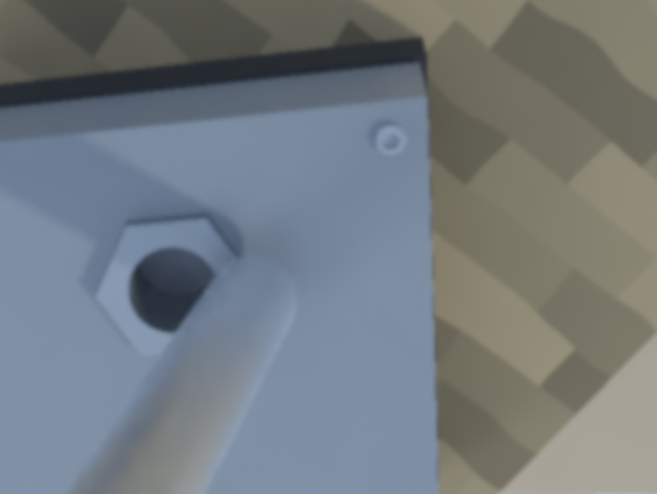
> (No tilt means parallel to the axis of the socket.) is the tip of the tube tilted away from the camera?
yes
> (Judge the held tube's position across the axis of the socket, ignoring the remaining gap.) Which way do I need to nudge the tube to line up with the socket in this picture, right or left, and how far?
Left, 12 mm
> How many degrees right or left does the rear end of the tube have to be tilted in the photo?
8° right.
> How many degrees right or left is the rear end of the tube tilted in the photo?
8° left.
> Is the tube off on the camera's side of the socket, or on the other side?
the camera's side
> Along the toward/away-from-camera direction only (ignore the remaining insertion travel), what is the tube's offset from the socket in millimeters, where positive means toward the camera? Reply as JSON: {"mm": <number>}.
{"mm": 2}
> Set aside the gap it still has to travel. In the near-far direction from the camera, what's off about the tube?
It's too near the camera.
